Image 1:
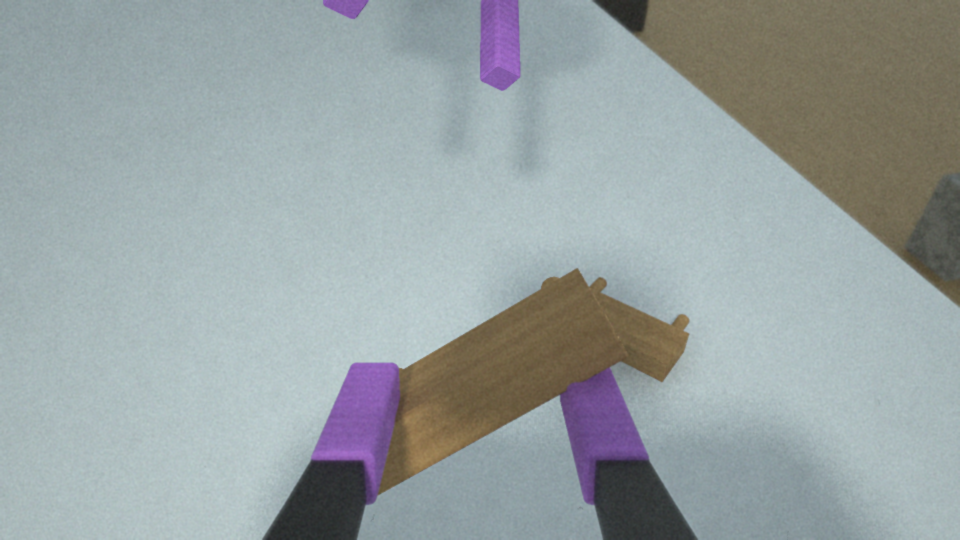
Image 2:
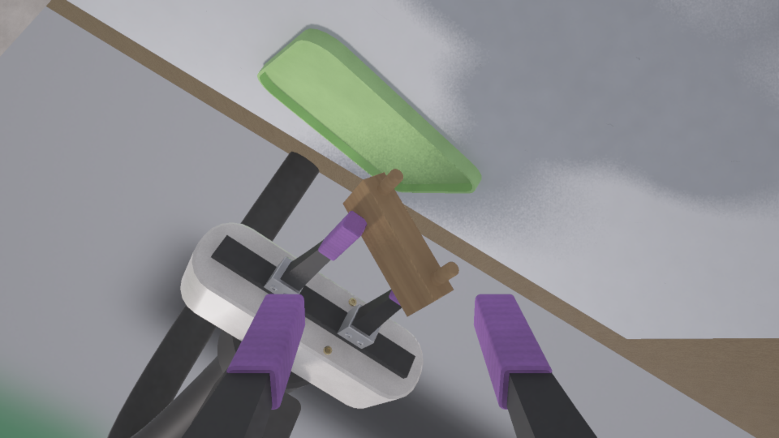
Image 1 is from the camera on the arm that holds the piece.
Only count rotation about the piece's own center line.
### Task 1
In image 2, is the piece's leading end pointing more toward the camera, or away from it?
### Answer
Toward

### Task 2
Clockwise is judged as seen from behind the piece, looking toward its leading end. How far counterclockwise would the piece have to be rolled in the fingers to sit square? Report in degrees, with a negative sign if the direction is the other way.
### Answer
-32
